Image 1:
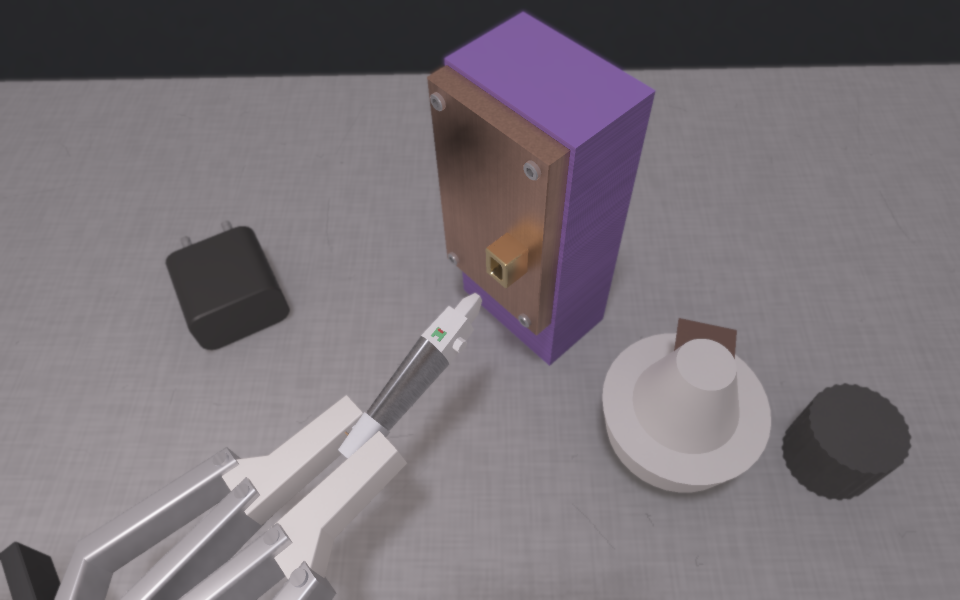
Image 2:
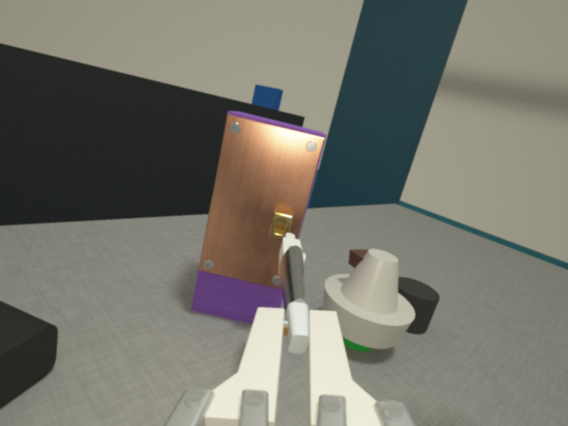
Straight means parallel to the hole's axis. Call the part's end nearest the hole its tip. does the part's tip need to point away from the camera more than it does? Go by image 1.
yes

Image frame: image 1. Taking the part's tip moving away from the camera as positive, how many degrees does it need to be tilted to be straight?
8.1°

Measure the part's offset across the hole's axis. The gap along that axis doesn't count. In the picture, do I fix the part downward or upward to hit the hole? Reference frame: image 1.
Fix it upward in the picture.

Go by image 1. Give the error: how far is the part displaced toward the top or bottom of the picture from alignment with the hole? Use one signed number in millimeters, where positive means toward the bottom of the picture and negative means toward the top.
+3.7 mm

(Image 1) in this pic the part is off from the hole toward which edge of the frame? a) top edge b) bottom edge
b

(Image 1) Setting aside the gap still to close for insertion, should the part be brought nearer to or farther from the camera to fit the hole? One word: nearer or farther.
farther

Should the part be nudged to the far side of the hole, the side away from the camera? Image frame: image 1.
Yes

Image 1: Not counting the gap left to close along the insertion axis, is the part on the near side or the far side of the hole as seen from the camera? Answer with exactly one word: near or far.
near

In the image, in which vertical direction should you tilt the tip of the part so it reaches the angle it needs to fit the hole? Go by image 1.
Down

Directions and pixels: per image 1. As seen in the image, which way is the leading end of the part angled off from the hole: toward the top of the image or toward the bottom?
top

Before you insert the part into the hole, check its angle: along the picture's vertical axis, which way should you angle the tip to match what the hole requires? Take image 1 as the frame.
Down
